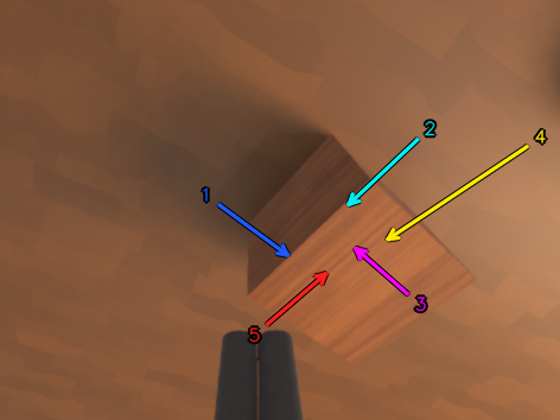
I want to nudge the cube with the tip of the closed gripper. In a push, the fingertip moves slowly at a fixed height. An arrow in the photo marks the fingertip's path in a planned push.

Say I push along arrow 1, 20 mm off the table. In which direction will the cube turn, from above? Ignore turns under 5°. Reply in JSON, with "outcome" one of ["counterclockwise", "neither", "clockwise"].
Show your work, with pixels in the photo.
The push goes from [219, 204] to [287, 255].
In the photo, it goes mostly right.
The center of mass is at [342, 246]. Projected to the push's height, it's at [338, 237].
The push's line passes below the center of mass.
Pushing right, below the center of mass, turns it counterclockwise.
Answer: {"outcome": "counterclockwise"}
